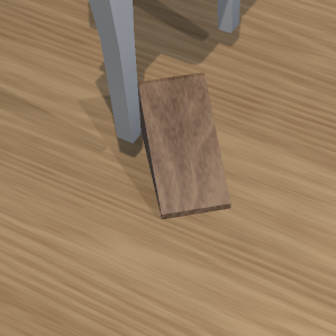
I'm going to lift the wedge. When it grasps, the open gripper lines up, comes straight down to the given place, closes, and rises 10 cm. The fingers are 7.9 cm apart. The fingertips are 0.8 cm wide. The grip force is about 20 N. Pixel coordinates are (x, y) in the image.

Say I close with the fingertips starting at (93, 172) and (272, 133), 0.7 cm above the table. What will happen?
It's held firmly, and lifts cleanly.
